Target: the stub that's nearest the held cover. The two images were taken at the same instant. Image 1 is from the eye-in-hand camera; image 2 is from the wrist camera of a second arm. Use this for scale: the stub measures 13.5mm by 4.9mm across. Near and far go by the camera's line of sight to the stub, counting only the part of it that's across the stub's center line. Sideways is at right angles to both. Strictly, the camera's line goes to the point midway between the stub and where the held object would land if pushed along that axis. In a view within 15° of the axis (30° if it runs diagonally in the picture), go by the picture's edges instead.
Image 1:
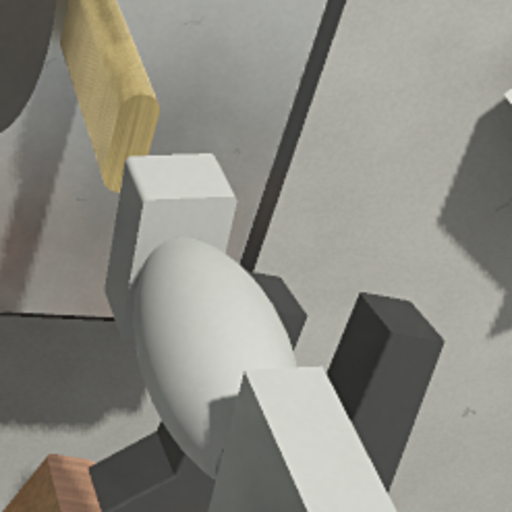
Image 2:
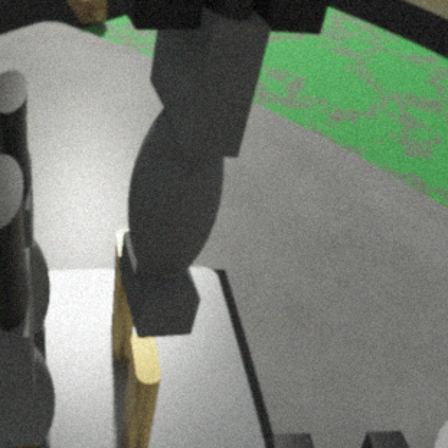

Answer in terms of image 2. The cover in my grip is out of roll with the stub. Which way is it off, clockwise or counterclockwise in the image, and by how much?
Counterclockwise, by 5°.
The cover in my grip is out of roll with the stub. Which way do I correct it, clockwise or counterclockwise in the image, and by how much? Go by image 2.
Clockwise, by 5°.
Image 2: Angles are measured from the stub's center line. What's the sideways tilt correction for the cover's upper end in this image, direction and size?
Left, 3°
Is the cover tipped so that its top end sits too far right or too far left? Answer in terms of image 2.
right
